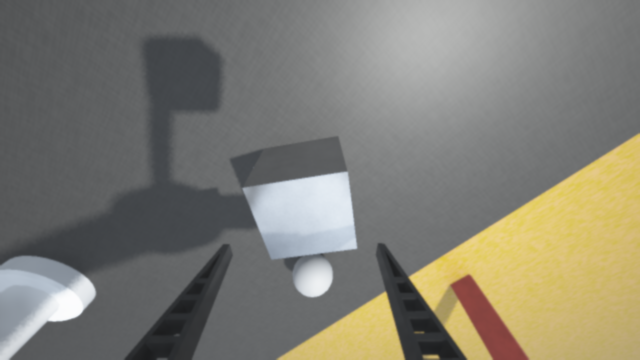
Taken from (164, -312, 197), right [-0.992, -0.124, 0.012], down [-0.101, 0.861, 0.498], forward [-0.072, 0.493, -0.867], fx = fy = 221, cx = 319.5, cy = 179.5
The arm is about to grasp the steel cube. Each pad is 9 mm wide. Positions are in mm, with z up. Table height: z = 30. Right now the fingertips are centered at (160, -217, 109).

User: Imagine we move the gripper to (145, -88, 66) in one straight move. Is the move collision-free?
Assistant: Yes
